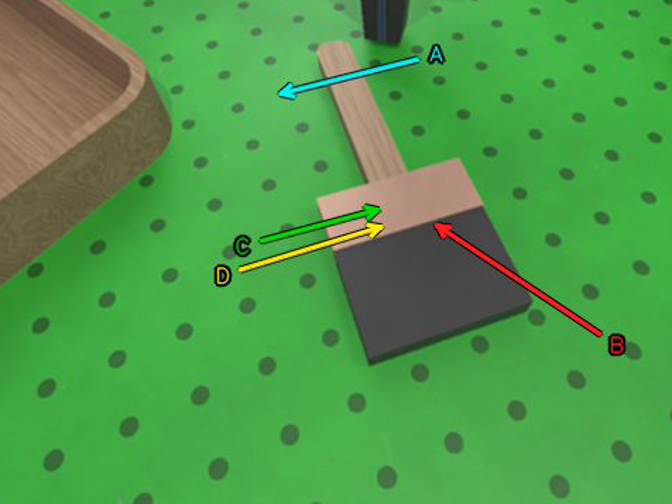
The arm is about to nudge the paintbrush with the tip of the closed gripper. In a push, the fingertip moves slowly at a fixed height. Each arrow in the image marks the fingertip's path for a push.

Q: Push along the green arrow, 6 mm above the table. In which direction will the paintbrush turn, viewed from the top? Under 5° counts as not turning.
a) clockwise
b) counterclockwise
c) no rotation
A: c
